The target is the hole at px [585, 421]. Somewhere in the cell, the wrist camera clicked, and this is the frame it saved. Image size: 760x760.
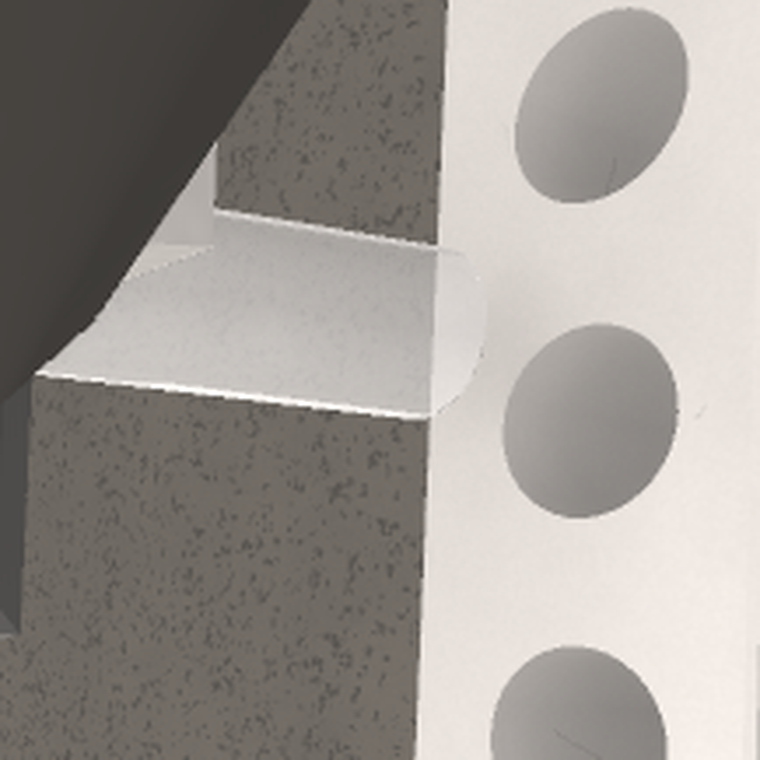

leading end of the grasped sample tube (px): (433, 334)
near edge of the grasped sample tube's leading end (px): (483, 345)
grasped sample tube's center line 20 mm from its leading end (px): (294, 314)
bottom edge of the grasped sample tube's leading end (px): (416, 410)
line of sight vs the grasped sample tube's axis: 53°
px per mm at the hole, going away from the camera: 7.3
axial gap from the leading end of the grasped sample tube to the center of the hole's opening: 11.1 mm
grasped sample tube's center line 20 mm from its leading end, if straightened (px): (314, 307)
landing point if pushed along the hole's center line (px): (494, 348)
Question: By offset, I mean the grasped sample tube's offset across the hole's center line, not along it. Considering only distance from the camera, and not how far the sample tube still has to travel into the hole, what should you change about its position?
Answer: Move it closer to the camera
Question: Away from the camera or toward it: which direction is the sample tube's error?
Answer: Away from the camera.
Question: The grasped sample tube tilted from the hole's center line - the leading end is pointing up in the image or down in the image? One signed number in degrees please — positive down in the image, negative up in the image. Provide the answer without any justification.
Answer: -4
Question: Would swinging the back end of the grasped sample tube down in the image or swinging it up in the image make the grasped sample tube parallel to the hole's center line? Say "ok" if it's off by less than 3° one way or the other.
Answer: up
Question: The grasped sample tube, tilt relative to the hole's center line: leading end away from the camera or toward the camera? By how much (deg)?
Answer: toward, 10°
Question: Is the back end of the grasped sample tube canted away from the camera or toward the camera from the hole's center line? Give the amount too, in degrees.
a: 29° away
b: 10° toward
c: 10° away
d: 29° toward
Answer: c
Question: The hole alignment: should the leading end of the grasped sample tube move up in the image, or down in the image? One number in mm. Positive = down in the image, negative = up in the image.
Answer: 6.2
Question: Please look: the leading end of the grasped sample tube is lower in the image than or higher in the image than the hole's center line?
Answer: higher
